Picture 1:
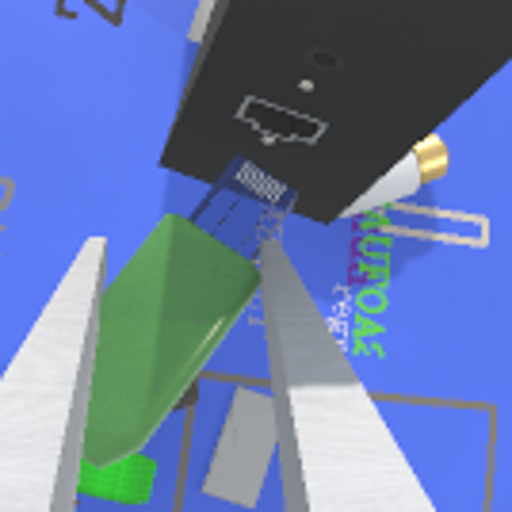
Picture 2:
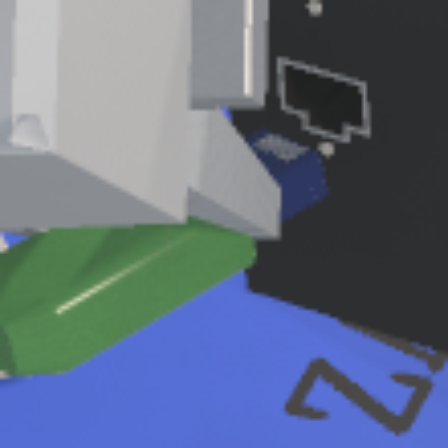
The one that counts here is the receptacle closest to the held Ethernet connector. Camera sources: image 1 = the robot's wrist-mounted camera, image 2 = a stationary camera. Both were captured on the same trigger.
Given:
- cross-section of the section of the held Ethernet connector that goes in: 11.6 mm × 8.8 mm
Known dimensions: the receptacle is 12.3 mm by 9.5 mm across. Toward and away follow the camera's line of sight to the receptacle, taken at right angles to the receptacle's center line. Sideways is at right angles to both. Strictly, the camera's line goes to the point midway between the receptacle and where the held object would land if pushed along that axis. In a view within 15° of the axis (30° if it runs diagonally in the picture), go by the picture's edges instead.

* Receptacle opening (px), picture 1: (281, 120)
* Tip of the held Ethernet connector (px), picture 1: (265, 180)
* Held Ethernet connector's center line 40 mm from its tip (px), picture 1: (118, 376)
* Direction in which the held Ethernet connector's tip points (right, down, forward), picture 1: [0.57, -0.69, 0.44]
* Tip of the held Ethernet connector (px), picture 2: (297, 160)
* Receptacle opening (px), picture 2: (323, 96)
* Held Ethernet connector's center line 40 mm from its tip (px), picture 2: (63, 295)
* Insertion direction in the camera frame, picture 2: [0.48, -0.60, 0.64]
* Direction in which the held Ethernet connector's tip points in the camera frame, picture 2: [0.73, -0.48, 0.49]
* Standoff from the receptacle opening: 9.1 mm
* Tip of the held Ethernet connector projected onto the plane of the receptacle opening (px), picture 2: (332, 124)
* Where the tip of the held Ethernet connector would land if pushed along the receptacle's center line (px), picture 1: (280, 131)

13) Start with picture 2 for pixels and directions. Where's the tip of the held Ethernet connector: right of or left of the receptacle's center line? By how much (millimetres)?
Right, 3.4 mm

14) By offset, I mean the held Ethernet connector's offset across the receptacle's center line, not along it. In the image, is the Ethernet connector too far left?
No

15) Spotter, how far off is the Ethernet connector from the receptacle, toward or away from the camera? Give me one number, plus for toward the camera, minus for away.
-2.8 mm

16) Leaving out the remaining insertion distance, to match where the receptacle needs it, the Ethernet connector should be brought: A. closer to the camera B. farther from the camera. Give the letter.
A

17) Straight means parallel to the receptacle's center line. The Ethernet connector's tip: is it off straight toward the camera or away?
Toward, by 11°.

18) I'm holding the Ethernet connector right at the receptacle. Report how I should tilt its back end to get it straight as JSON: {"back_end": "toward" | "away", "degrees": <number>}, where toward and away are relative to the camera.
{"back_end": "toward", "degrees": 11}

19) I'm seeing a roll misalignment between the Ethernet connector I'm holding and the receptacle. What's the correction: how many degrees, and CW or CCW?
9° CW

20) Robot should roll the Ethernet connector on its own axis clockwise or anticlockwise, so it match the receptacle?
clockwise

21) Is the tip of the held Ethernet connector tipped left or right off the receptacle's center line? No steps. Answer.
Right

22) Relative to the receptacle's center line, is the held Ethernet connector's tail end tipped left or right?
Left

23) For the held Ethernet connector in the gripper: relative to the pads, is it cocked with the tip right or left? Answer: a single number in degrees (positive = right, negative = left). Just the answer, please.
35
